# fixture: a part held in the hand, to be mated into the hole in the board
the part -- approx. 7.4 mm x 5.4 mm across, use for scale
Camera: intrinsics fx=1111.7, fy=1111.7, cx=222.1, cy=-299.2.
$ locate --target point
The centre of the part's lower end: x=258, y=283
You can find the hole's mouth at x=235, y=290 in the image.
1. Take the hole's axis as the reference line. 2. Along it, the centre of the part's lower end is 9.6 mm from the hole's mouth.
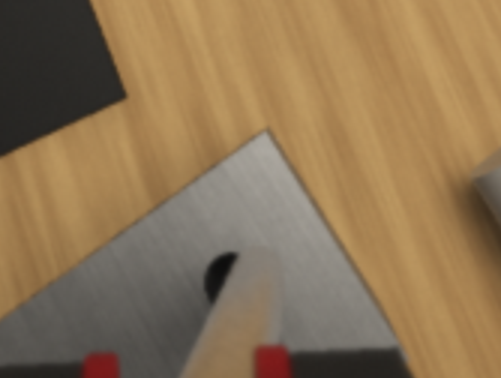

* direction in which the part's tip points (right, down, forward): [0.08, 0.33, 0.94]
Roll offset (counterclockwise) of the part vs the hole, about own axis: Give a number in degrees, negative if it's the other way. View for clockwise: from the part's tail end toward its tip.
-32
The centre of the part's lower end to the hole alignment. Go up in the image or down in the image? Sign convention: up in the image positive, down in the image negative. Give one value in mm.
-2
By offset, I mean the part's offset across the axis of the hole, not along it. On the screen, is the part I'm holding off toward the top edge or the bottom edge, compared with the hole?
top
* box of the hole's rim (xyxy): [204, 252, 267, 328]
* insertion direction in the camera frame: [0.05, 0.34, 0.94]
